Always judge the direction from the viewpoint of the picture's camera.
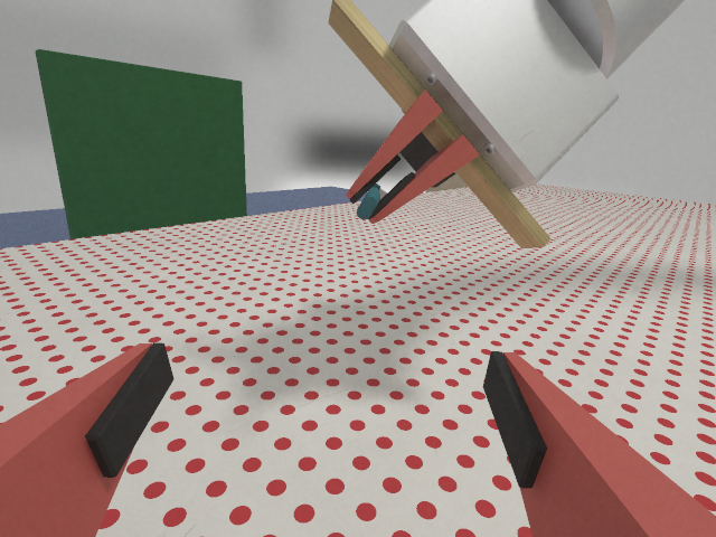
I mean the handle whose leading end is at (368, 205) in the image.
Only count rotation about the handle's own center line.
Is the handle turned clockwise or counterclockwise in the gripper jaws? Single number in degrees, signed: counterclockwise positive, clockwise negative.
15
